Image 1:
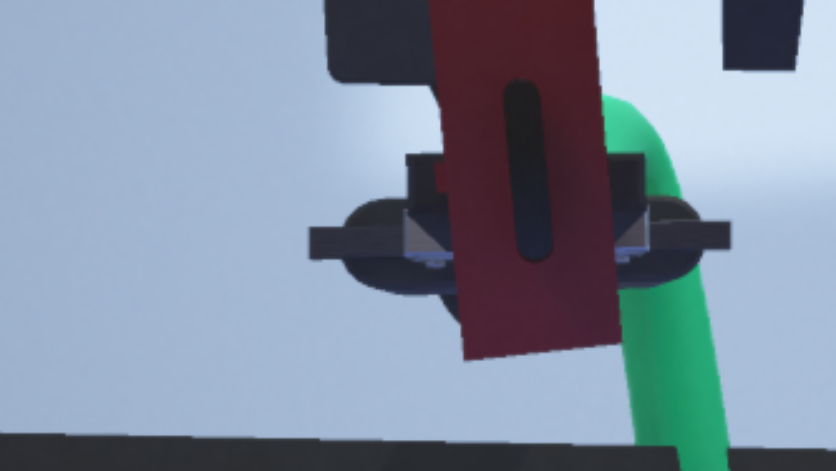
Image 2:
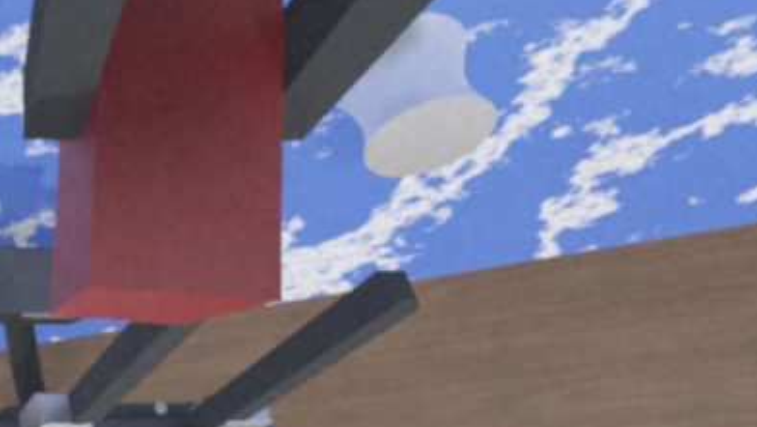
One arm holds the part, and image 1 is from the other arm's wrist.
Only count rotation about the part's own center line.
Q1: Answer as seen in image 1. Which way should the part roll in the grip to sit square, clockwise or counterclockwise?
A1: clockwise
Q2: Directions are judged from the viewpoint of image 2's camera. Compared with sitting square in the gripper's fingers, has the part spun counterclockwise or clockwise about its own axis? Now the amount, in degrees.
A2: 4° clockwise
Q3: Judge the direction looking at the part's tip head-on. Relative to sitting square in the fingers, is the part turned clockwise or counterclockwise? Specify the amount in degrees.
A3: 4° counterclockwise
